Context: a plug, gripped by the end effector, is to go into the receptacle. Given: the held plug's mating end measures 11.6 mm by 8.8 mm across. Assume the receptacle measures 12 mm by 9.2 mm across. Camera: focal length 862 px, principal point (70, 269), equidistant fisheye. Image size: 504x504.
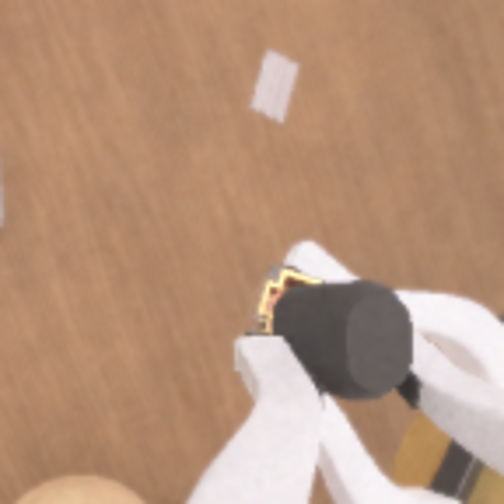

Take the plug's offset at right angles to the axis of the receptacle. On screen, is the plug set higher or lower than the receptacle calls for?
lower

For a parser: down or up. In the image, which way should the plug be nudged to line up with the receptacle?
up

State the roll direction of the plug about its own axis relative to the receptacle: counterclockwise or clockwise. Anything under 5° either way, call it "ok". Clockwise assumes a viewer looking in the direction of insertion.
counterclockwise

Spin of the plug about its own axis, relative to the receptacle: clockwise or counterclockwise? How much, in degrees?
counterclockwise, 20°

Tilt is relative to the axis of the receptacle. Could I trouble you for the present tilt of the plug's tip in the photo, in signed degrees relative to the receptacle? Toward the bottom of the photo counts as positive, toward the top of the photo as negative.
-6°

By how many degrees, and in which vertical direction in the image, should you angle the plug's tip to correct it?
6° down

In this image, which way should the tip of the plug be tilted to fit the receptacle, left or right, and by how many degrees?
Right, 10 degrees

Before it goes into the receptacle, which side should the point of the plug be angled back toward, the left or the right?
It should be angled back toward the right.
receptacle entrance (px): (292, 306)
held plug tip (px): (281, 332)
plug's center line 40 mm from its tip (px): (364, 340)
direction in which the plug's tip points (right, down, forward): [-0.05, 0.04, 1.00]
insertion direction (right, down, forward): [0.13, 0.14, 0.98]

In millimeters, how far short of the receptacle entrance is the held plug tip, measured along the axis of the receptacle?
Hard to tell when looking along the axis: probably 15 to 34 mm. A side view would help.
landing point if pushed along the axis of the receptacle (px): (270, 339)
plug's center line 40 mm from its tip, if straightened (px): (314, 313)
